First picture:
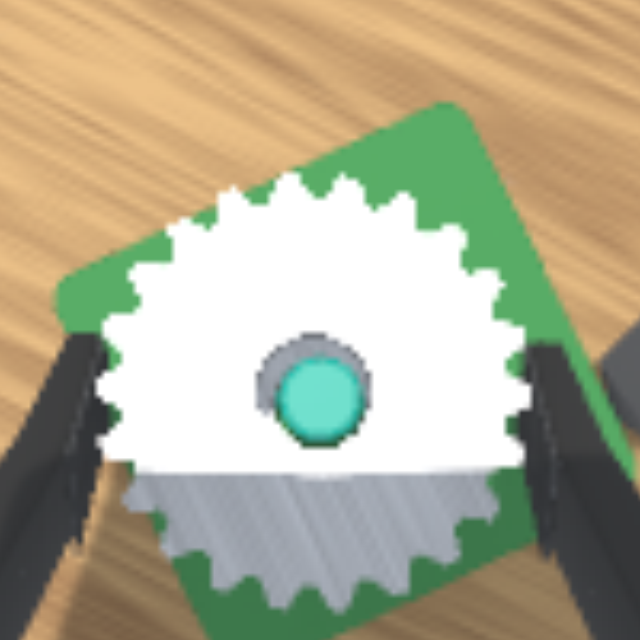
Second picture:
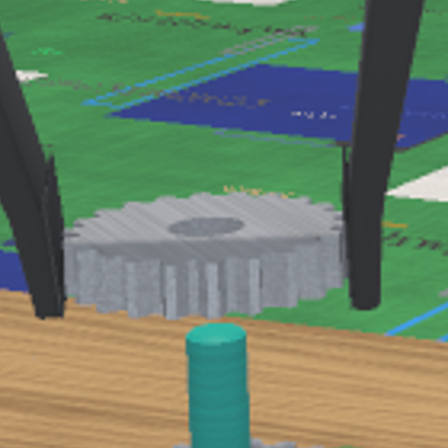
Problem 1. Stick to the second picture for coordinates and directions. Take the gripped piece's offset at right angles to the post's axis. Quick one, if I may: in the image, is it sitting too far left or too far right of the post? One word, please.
left
